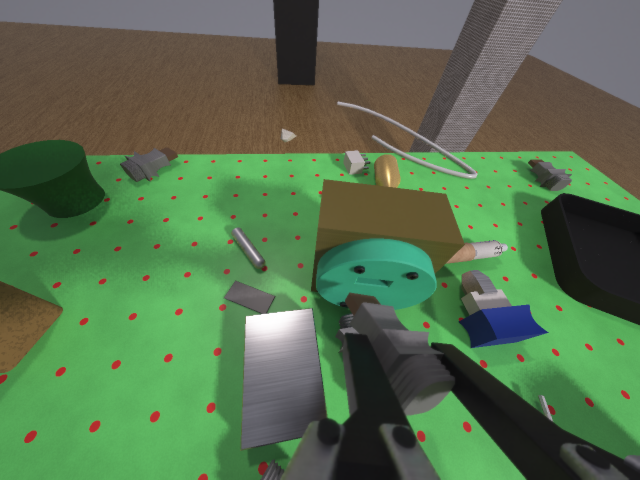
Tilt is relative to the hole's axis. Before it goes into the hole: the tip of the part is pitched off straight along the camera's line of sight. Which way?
Away from the lens

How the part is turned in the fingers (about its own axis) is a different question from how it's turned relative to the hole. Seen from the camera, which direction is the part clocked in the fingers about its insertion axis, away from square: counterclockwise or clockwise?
clockwise

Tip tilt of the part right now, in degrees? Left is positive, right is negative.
+27°

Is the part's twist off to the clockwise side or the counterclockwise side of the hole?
clockwise

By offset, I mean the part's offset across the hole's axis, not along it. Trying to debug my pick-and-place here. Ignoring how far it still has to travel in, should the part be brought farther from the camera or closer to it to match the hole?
Farther

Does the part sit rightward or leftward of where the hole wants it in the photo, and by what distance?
Leftward, 8.1 mm
